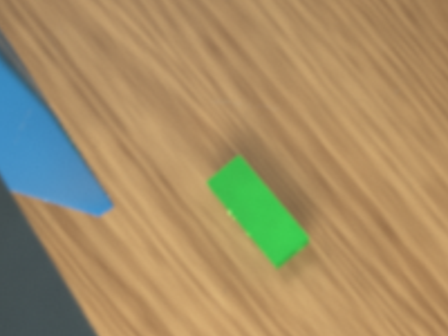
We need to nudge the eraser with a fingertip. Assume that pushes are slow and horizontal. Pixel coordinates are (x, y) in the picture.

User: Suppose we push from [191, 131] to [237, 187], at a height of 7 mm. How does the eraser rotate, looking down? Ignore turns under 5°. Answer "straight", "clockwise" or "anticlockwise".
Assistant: straight

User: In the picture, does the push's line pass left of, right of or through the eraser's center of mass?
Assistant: Through it

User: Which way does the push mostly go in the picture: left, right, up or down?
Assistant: down
